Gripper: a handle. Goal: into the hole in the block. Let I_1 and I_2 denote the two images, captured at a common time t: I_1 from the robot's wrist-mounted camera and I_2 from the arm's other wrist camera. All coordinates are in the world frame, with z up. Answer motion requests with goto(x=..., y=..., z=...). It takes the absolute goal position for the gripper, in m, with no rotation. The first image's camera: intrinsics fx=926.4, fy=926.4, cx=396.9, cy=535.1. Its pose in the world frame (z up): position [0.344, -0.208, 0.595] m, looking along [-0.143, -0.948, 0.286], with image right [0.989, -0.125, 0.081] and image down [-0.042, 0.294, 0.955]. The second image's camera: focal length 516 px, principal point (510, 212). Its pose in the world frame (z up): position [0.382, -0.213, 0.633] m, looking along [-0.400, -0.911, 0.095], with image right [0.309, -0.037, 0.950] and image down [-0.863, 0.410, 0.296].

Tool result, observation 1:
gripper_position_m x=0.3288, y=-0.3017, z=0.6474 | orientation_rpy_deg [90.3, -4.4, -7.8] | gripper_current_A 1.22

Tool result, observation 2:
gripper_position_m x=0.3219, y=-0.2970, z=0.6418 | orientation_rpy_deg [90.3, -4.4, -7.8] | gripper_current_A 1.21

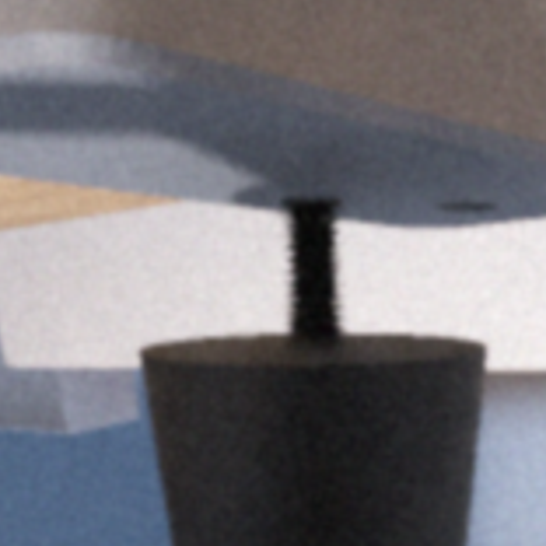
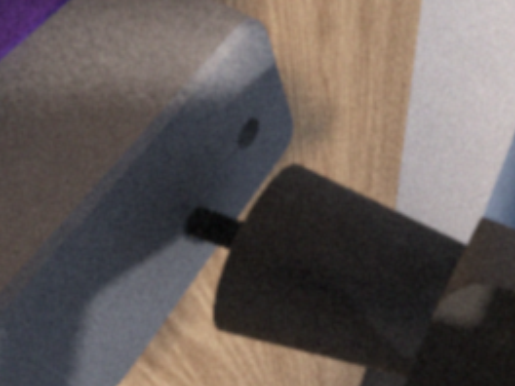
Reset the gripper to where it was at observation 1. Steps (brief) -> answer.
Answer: Now at x=0.3219, y=-0.2970, z=0.6418
Move by x=0.0069, y=-0.0047, z=0.0056
x: 0.3219 + 0.0069 = 0.3288
y: -0.2970 - 0.0047 = -0.3017
z: 0.6418 + 0.0056 = 0.6474
Final answer: goto(x=0.3288, y=-0.3017, z=0.6474)
